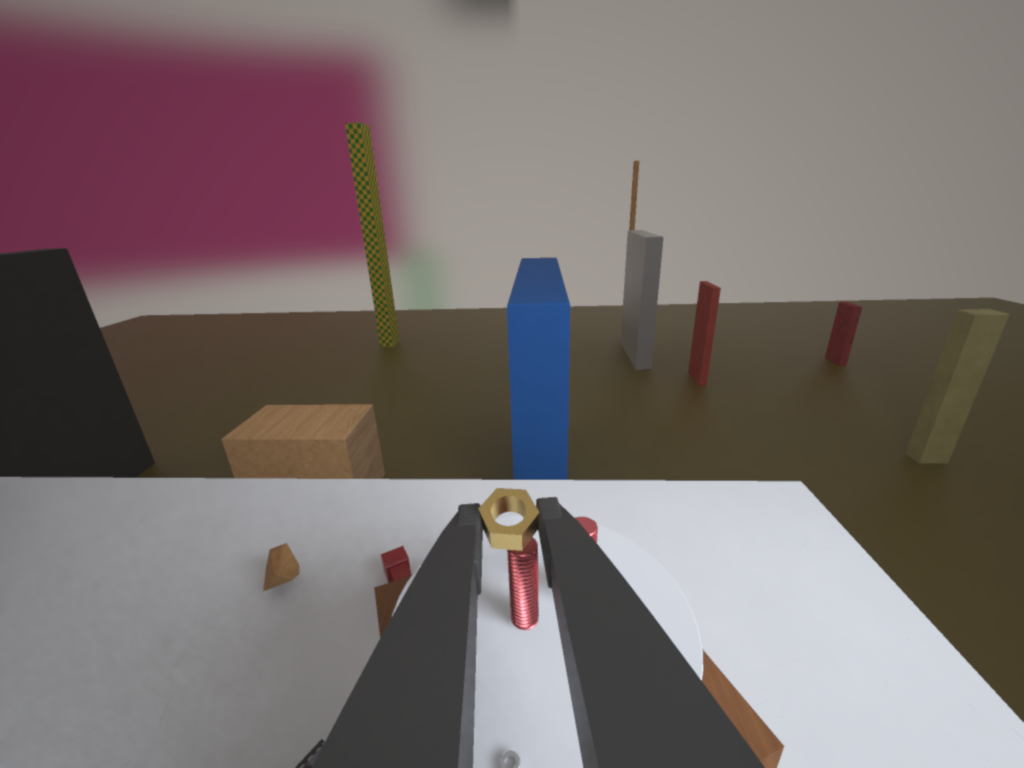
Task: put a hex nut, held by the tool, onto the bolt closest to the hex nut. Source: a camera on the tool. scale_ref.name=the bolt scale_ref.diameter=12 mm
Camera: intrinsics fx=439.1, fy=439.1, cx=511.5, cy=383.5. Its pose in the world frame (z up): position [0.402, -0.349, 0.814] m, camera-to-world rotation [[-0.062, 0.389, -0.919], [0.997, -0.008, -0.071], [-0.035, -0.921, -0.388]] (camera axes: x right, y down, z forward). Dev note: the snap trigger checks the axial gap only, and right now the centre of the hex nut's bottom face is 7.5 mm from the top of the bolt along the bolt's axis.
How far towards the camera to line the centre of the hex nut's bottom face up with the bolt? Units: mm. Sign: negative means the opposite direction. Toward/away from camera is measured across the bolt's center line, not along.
+1
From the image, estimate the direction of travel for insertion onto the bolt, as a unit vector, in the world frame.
[0.00, 0.00, -1.00]
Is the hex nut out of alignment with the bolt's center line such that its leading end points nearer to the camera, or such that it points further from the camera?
Further
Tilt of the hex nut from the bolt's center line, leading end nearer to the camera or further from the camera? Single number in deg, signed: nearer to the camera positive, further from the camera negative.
-16.3
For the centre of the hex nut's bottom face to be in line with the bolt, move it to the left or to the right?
Right
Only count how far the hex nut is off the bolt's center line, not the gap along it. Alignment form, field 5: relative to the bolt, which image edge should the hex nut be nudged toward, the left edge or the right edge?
Right edge
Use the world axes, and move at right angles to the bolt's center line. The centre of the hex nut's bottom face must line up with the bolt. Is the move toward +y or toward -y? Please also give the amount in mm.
5 mm +y
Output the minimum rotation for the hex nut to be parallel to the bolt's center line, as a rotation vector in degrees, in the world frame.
[1, -16, 0]
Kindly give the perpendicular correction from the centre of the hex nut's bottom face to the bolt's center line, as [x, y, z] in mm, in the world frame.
[1.1, 4.6, 0.0]
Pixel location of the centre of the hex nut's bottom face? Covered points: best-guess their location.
x=509, y=526
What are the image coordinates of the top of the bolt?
x=522, y=544
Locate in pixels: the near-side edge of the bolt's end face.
x=523, y=555
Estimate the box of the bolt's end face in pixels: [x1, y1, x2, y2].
[507, 533, 537, 555]
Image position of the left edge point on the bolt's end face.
x=507, y=544
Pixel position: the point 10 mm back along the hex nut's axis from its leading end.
x=508, y=510
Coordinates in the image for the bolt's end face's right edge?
x=537, y=543
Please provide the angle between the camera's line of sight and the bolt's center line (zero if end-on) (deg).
47.1
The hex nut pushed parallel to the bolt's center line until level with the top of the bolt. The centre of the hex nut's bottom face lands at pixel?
x=510, y=541
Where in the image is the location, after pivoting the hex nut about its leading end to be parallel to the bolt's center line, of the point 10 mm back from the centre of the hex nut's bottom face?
x=508, y=504
